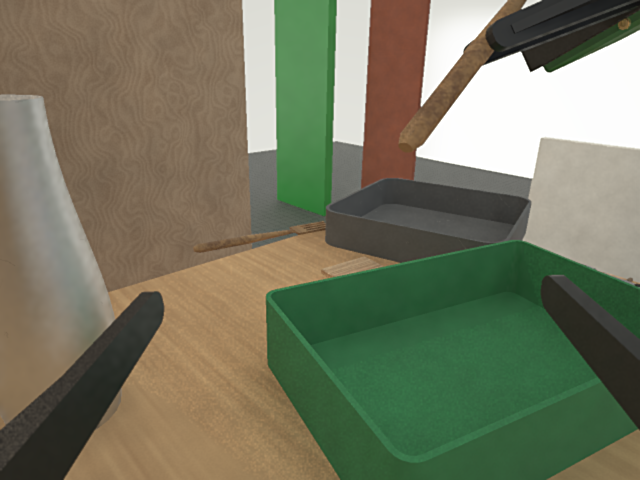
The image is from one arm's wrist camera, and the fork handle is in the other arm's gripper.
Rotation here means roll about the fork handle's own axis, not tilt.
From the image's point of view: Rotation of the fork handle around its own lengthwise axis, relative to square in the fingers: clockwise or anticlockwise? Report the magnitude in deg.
clockwise, 14 degrees
